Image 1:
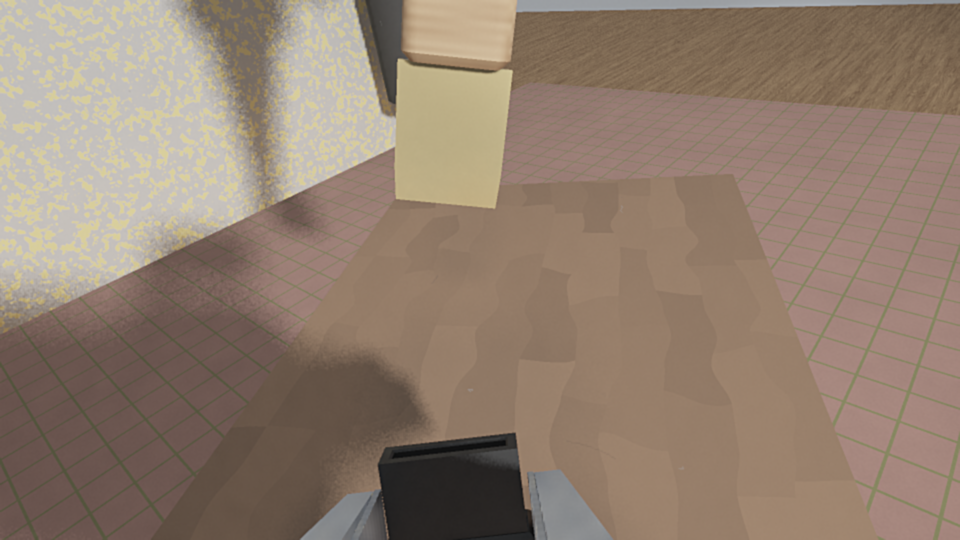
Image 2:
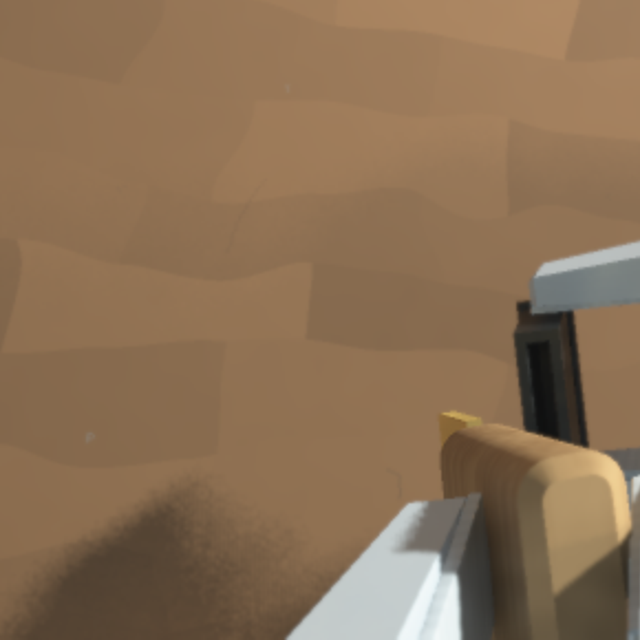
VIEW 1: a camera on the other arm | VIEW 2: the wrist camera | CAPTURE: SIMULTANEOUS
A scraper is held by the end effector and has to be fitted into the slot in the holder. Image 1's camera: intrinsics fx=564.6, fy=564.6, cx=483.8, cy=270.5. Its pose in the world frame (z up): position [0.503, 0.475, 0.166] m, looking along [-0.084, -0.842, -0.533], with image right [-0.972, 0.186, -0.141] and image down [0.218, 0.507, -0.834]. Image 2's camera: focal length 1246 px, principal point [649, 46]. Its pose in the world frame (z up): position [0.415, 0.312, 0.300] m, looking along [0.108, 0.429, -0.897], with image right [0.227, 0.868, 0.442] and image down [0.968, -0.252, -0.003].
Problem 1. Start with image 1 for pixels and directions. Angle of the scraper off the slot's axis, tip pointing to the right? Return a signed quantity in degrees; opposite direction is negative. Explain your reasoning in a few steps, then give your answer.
Tip at [445, 202]
30 mm back along its center line: [455, 71]
If it were straight, that would be at [429, 75]
The difference has a component of 24.1 px to the right
At about 4.42 px/mm, that's 24.1 / 4.42 = 5.5 mm
Its rear end leans asin(5.5 / 30) = 11° that way, so its tip points to the left
Answer: -11

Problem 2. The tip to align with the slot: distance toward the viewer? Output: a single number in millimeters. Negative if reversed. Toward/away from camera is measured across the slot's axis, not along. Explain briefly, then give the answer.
Image 1: tip at [445, 202], slot at [448, 447]
Image 2: tip at [449, 490], slot at [544, 408]
Let g be the gap along the axis, d the offset away from image 1's camera, and s the offset to the right in image 1
s ≈ 6.9 mm
In image 1 it looks 55.7 mm out along the axis: 0.92 g + 0.39 d - 0.01 s = 55.7
In image 2 it looks -11.2 mm across the axis (right is positive): -0.89 d - 0.46 s = -11.2
Solving: g = 56.8 mm, d = 9.0 mm
Answer: 9.0

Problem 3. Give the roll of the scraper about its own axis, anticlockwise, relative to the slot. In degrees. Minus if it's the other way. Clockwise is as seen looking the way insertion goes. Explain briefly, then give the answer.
Across its tip, its midline runs from [396, 198] to [495, 207]
Matched to the slot, that would run from [396, 198] to [495, 207]
So it's rolled about 0°
Answer: 0

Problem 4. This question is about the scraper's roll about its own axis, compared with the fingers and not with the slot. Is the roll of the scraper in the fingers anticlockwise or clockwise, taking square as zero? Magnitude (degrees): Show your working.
Across its tip, its midline runs from [396, 198] to [495, 207]
Square in the fingers, that would run from [396, 197] to [495, 208]
So it's rolled about 2° anticlockwise
Answer: 2° anticlockwise

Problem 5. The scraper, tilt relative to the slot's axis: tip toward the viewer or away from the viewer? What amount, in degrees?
21° away

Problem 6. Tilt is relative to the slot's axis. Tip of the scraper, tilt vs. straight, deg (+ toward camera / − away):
-21°

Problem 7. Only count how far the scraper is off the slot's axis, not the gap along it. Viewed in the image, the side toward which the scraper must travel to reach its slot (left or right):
Left

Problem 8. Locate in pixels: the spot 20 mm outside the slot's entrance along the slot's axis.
[437, 365]

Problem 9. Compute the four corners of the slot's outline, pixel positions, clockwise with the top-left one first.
[393, 450], [505, 437], [505, 445], [390, 458]

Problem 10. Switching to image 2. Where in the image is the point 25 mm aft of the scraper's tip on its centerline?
[476, 509]

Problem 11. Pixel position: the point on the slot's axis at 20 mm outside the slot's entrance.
[535, 442]

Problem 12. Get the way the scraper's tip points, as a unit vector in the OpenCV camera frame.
[-0.30, 0.23, 0.93]

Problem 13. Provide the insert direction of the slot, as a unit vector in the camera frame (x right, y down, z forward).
[0.00, -0.02, 1.00]

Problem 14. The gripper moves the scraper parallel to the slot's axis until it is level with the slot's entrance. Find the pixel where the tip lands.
[494, 384]

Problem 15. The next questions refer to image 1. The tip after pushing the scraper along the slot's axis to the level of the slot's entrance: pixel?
[475, 428]

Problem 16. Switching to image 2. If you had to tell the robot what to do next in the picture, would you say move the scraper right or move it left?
I'd say move it right.

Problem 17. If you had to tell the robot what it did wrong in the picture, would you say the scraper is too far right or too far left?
I'd say it's too far left.

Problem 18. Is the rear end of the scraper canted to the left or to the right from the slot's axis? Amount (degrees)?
12° right

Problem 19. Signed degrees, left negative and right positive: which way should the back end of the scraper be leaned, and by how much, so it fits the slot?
-12°
